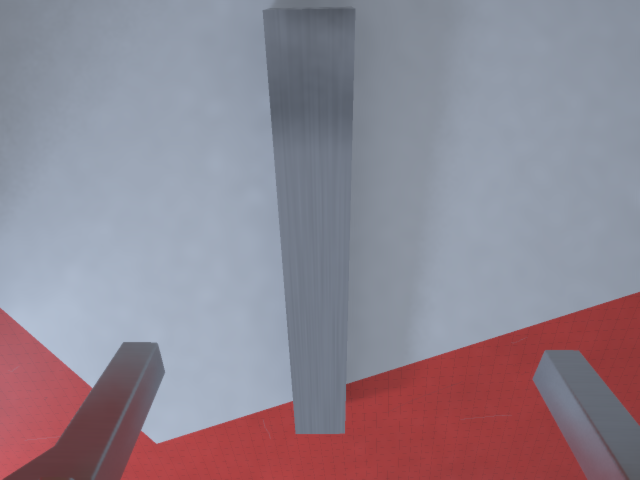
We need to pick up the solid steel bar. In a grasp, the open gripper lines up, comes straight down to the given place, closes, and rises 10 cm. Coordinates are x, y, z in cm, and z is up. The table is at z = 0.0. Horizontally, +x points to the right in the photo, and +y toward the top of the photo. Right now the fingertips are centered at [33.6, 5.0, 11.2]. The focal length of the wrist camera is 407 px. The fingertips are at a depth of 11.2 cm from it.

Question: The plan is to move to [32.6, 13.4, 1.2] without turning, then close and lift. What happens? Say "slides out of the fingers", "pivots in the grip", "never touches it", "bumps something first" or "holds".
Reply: pivots in the grip

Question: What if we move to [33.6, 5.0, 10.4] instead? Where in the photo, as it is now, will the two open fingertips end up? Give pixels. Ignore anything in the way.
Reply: [170, 337] and [526, 344]

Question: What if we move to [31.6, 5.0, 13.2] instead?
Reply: [52, 421] and [493, 428]

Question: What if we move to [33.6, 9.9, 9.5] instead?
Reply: [146, 168] and [559, 178]

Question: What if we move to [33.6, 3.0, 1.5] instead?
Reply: [234, 238] and [439, 242]
